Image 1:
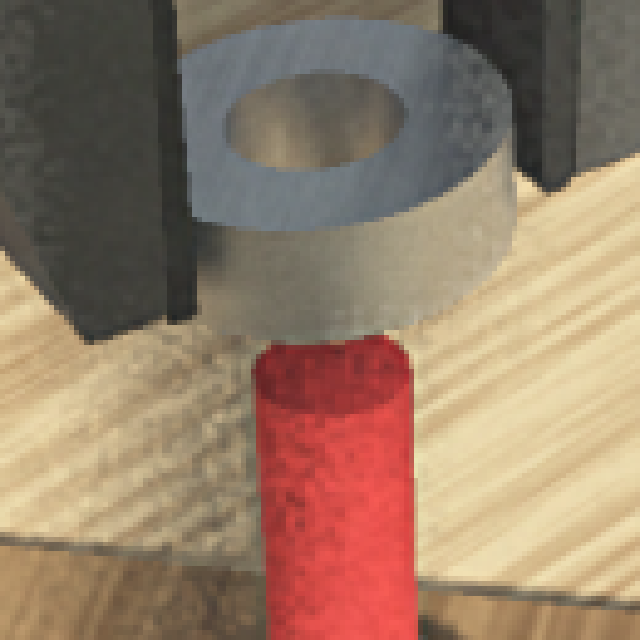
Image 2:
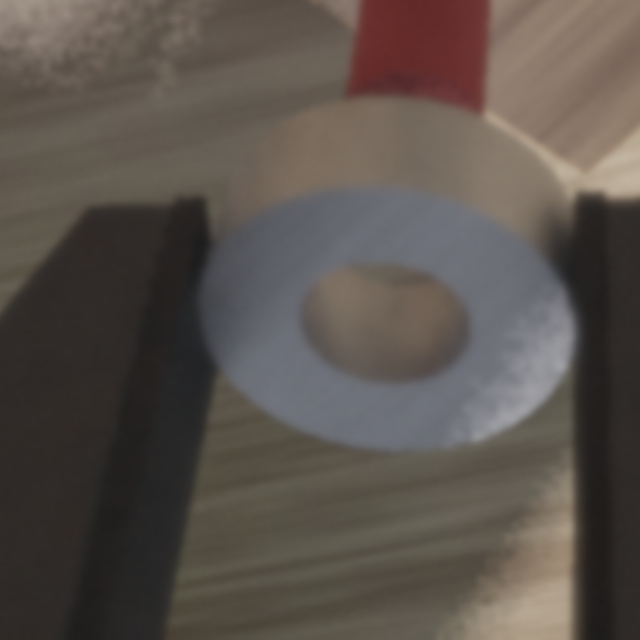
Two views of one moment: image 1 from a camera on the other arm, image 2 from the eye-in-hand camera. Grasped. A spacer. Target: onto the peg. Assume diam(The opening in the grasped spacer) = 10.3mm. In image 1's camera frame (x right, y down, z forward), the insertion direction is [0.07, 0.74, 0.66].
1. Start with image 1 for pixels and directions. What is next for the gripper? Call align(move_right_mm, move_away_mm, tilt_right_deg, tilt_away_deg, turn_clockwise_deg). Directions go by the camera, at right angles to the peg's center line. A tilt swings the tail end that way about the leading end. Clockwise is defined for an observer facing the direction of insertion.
align(0.1, -0.2, 2, 1, 0)
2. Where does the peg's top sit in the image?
[331, 370]
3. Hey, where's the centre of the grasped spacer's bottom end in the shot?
[324, 233]
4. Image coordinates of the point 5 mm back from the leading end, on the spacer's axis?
[317, 159]
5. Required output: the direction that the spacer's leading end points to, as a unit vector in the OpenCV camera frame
[0.11, 0.73, 0.68]
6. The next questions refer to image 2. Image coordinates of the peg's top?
[412, 125]
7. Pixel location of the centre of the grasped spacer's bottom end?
[401, 228]
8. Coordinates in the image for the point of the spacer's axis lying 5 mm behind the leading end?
[391, 290]
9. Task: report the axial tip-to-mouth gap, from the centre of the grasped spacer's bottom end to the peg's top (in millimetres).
9.3 mm
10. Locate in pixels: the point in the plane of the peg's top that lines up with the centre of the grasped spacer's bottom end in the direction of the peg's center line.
[412, 123]
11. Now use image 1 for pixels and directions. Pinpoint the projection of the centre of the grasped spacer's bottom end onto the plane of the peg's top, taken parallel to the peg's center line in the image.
[330, 368]
